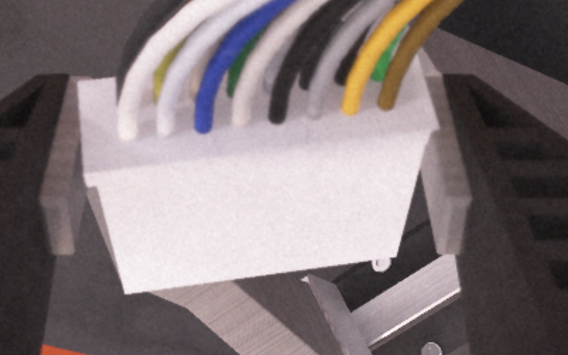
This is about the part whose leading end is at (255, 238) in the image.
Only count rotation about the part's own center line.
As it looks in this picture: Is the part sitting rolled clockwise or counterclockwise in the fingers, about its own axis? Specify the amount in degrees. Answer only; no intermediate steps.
Counterclockwise, 8.5°
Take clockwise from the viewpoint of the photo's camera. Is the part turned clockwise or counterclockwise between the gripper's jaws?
Counterclockwise
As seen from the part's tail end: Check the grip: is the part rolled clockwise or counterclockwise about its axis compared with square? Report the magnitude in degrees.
Counterclockwise, 8.5°
